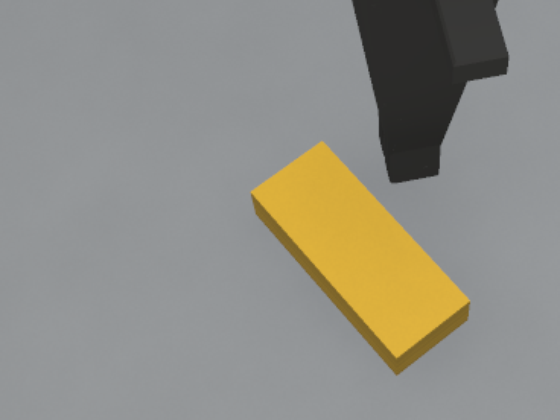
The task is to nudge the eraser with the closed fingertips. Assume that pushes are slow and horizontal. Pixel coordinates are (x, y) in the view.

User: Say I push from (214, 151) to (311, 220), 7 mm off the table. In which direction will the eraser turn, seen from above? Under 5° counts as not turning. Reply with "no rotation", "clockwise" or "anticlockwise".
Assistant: no rotation
